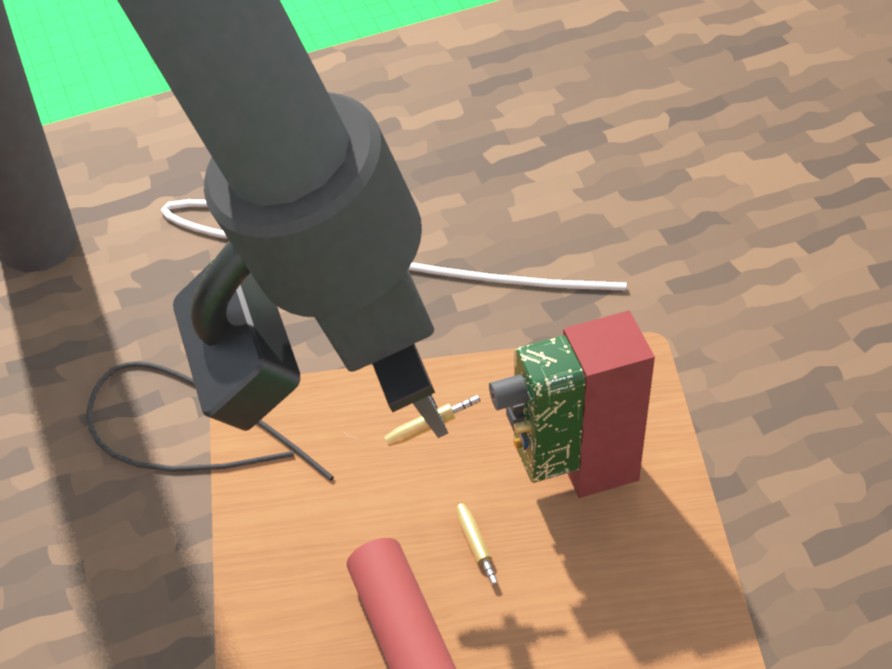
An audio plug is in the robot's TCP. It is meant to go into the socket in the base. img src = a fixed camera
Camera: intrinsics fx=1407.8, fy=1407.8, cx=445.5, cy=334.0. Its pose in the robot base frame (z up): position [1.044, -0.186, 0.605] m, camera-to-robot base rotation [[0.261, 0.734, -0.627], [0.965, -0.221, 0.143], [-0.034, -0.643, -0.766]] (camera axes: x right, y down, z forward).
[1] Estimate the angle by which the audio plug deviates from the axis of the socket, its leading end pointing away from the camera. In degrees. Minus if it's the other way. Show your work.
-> If it were straight, the audio plug would be seen about 79° from end-on
It's seen about 91° from end-on
Its rear end leans 91 - 79 = 12° away from the camera, so its leading end points towards the camera
Answer: -12

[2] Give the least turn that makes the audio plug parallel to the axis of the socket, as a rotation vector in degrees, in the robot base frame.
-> [-15, -1, -1]

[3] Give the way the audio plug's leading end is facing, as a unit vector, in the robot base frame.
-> [-0.06, 0.96, 0.26]

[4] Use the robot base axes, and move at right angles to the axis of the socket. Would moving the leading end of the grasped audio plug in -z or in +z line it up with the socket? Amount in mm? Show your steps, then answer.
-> Move down in the image ≈ 1.1 mm, along [0.81, 0.04, -0.59]
Move away from the camera ≈ 1.7 mm, along [-0.59, -0.03, -0.81]
z: 1.1 × -0.59 + 1.7 × -0.81 = -2.0 mm
Answer: 2.0 mm -z

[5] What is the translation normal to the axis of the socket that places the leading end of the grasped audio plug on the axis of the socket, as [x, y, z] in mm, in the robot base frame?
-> [-0.2, 0.0, -2.0]

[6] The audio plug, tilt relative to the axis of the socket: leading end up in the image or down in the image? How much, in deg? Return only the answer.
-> 9 degrees up

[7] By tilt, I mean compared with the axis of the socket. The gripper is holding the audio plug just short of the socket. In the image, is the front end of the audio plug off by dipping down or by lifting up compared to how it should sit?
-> up
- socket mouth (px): (493, 396)
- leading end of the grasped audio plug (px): (479, 398)
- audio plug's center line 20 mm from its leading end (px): (440, 416)
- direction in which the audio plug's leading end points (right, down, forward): [0.91, -0.42, -0.02]
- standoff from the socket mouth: 6.7 mm
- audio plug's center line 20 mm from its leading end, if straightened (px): (438, 409)
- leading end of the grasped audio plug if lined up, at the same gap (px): (479, 400)
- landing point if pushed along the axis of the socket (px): (493, 394)
